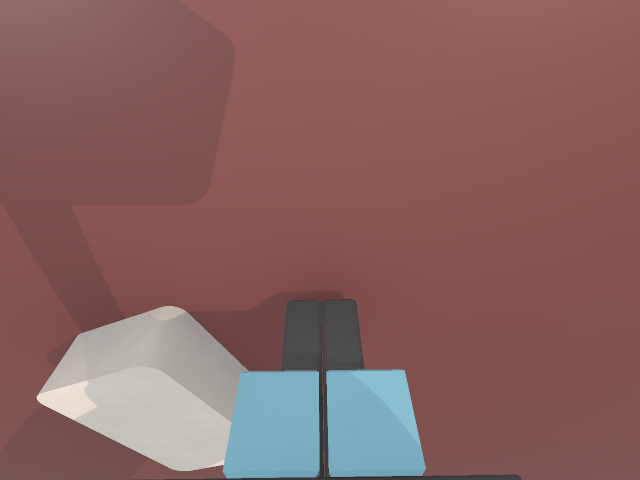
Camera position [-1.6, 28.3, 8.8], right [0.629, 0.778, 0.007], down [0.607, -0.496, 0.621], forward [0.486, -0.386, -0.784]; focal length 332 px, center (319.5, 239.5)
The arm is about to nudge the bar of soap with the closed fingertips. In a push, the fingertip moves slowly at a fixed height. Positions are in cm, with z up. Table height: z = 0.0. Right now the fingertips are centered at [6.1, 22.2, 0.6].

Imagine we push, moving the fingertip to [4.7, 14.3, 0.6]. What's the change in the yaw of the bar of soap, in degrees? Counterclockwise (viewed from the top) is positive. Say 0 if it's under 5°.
30

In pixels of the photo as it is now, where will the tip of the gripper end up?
[165, 367]

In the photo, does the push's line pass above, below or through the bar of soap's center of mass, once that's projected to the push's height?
Above it
